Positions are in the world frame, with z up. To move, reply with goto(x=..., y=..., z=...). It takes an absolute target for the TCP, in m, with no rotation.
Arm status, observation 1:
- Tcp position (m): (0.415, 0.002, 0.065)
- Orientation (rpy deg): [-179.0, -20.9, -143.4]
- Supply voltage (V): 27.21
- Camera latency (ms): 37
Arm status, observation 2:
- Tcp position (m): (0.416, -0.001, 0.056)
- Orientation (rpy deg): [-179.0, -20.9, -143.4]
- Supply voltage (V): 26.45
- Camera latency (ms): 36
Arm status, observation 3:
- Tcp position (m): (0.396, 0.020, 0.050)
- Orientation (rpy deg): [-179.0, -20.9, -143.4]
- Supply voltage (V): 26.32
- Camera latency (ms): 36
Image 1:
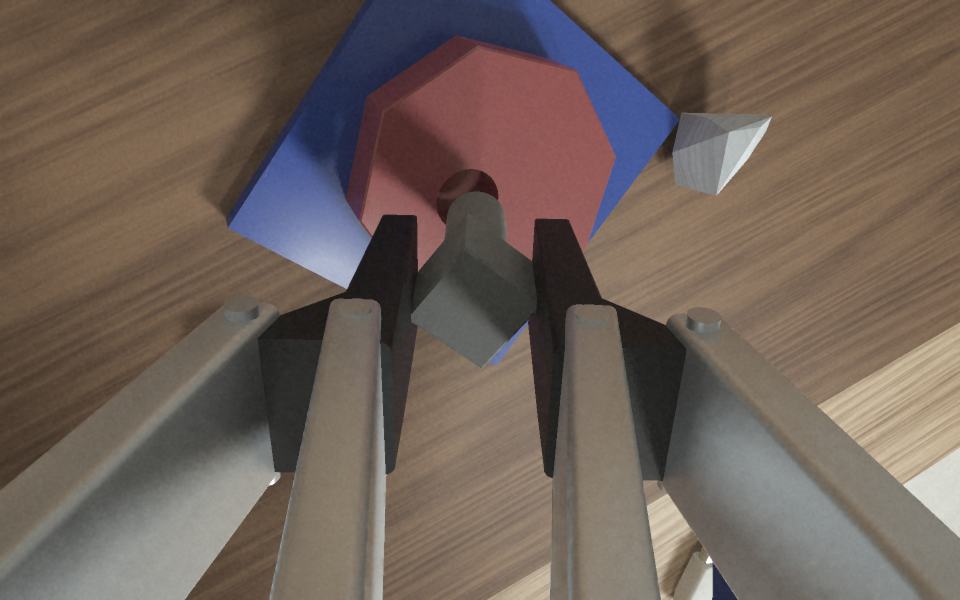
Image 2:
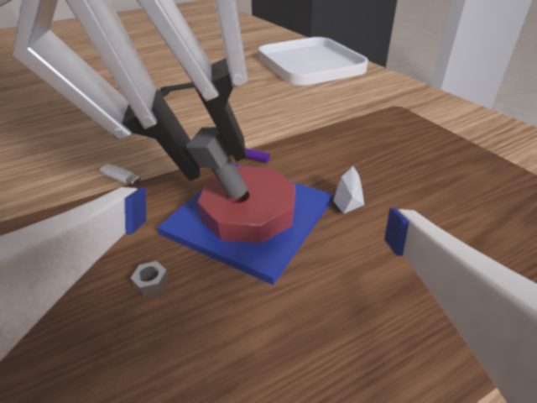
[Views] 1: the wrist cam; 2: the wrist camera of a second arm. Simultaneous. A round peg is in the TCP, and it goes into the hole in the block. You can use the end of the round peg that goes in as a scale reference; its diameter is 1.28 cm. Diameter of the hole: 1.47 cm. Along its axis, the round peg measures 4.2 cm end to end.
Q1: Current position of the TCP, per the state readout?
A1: (0.396, 0.020, 0.050)
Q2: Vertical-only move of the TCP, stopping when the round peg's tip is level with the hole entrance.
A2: goto(x=0.396, y=0.020, z=0.045)
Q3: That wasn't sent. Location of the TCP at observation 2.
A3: (0.416, -0.001, 0.056)
